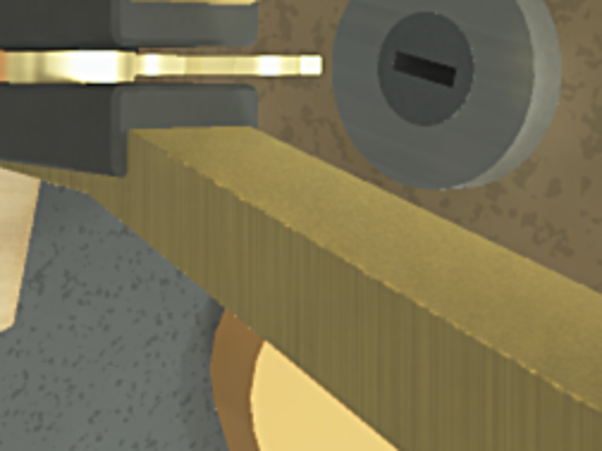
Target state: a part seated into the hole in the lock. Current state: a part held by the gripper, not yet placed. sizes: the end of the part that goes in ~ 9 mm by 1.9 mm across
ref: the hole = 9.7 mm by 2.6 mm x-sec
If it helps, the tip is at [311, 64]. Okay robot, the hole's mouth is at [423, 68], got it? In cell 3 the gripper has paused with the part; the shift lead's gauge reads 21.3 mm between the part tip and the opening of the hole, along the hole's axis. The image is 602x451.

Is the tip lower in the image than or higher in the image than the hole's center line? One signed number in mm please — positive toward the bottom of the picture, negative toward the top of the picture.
-1

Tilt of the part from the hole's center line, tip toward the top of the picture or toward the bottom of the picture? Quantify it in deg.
0 deg

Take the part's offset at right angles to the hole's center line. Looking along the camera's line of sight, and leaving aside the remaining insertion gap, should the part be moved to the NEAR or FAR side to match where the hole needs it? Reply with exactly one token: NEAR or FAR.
FAR

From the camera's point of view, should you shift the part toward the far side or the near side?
The far side

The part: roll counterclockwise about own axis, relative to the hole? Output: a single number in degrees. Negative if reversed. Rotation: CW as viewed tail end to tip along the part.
12

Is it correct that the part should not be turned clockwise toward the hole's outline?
No

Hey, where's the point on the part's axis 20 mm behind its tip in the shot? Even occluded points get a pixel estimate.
[180, 64]

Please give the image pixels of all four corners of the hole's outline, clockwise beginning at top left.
[396, 50], [457, 68], [452, 88], [392, 69]

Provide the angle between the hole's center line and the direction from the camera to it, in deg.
40

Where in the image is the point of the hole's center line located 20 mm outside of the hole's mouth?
[310, 69]

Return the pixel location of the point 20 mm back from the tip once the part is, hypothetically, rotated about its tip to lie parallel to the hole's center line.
[180, 64]

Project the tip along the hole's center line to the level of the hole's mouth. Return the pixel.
[433, 64]
